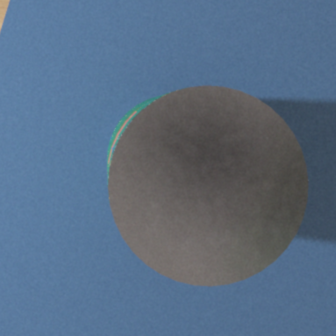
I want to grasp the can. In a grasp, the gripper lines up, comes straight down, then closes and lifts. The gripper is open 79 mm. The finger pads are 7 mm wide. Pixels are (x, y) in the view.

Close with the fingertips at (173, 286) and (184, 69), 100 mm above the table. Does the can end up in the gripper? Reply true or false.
true
